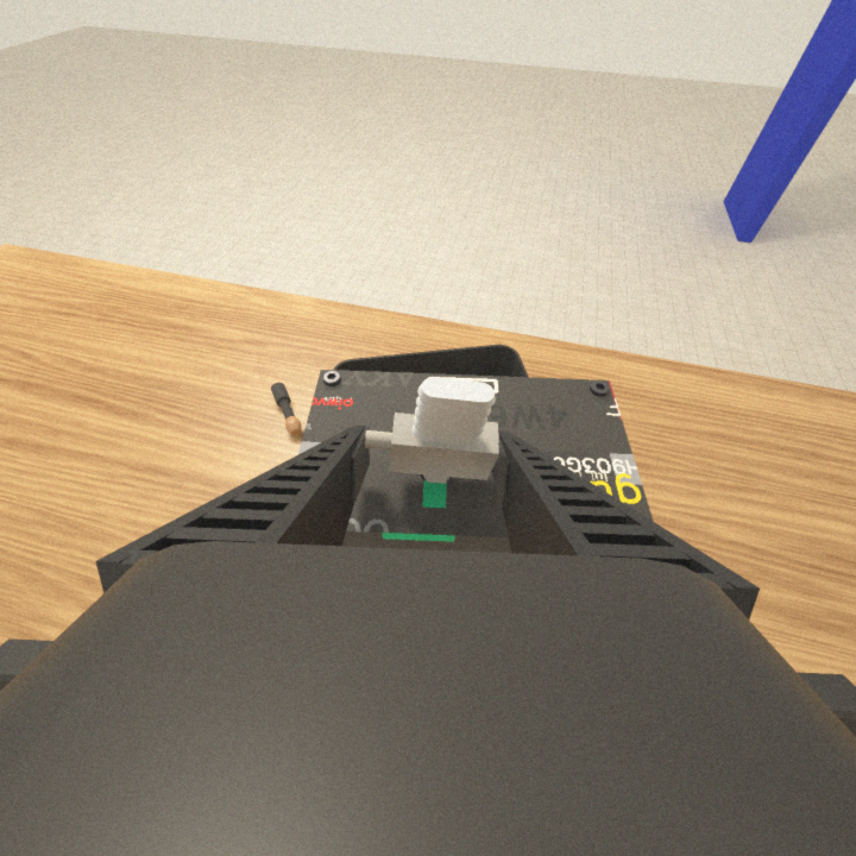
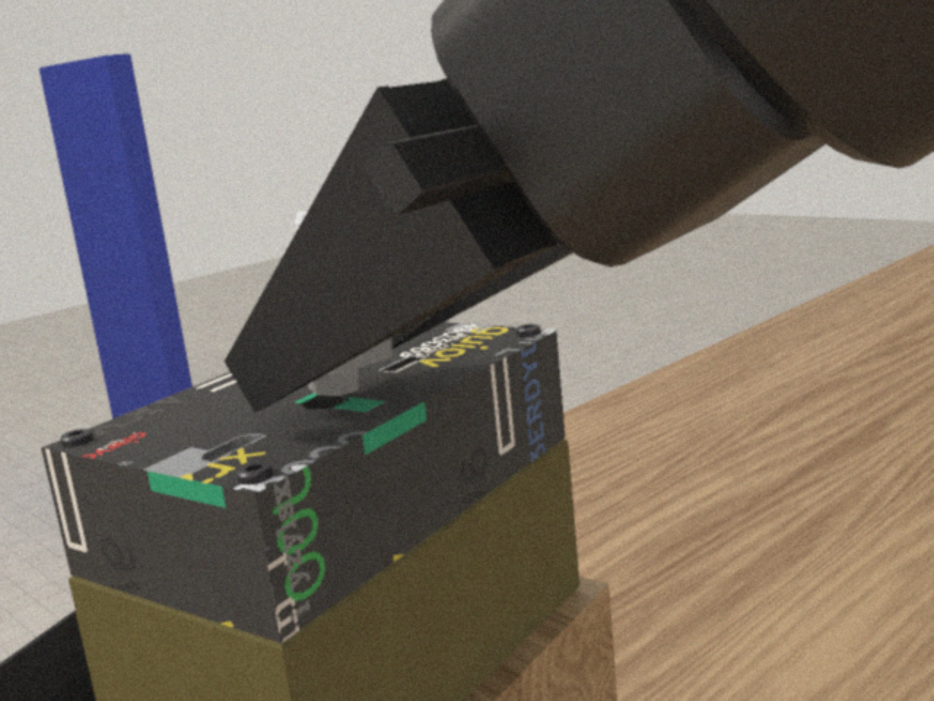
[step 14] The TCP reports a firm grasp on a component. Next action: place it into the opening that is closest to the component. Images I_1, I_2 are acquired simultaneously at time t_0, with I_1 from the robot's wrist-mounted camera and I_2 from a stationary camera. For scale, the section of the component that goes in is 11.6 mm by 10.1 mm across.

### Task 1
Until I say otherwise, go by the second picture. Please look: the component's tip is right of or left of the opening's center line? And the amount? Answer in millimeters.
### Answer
Right, 2.3 mm
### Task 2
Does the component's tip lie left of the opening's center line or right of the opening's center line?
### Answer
Right
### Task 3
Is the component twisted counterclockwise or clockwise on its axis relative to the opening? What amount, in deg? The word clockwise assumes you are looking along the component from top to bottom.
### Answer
0.0°
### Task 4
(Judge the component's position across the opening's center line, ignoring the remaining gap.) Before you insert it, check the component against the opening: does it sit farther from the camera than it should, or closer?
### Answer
Closer
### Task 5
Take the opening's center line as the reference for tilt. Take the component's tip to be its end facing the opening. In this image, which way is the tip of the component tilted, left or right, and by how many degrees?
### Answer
Left, 6.9 degrees
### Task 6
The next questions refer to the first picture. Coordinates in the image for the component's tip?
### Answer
(436, 469)
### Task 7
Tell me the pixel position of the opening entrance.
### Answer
(433, 467)
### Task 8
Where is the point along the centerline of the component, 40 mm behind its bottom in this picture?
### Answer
(457, 391)
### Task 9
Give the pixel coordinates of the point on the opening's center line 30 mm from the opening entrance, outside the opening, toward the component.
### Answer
(436, 408)
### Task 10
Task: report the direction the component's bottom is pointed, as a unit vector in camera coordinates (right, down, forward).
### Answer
[-0.11, 0.55, 0.83]
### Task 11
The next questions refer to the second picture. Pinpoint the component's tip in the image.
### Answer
(333, 389)
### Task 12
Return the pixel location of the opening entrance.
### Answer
(325, 401)
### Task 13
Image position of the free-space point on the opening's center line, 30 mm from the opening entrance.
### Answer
(305, 273)
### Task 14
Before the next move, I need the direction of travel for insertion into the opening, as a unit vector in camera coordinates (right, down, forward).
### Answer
[0.10, 0.96, 0.27]
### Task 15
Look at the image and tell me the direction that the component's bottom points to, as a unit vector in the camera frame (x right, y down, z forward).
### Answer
[-0.01, 0.97, 0.23]
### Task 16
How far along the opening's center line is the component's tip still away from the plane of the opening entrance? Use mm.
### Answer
2.7 mm
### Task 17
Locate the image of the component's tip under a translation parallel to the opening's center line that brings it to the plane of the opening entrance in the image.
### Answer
(335, 401)
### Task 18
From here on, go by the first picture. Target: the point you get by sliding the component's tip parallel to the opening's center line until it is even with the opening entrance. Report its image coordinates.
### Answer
(436, 473)
